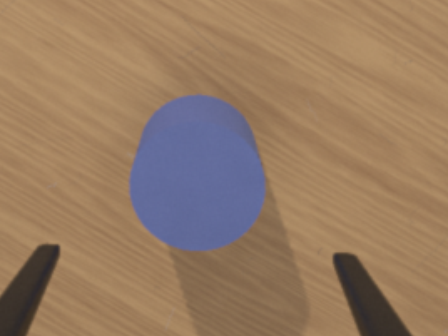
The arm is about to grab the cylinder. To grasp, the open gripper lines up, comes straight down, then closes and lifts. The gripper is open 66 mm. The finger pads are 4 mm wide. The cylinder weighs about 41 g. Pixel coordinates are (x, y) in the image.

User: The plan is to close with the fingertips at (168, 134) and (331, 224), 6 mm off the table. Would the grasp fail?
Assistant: Yes.
